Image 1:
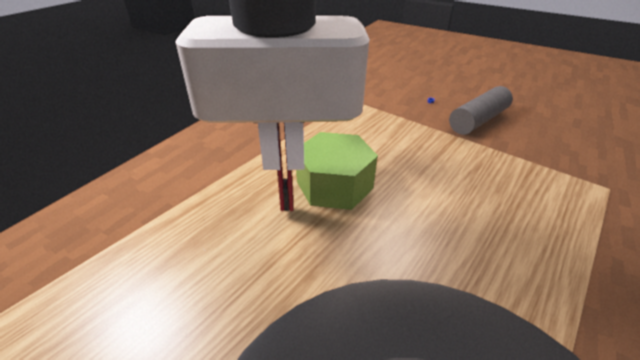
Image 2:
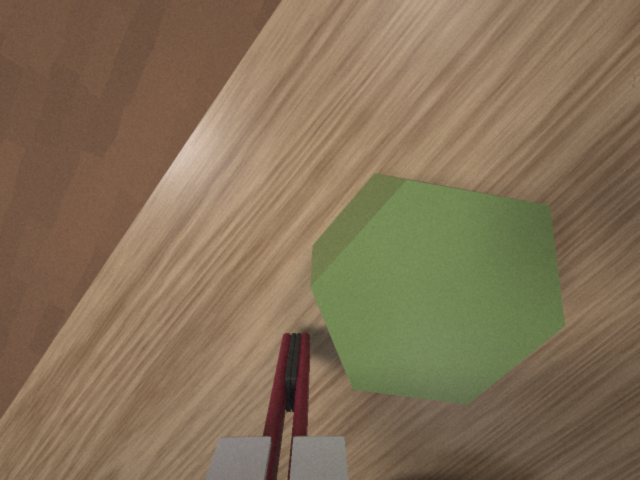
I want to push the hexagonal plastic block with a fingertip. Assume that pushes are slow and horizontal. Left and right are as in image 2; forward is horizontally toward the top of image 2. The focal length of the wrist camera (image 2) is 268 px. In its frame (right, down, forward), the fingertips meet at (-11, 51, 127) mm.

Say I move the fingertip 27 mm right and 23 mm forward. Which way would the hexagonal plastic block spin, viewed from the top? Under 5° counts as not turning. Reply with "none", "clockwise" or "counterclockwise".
none

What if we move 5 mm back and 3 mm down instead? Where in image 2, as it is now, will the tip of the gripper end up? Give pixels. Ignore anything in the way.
(297, 351)
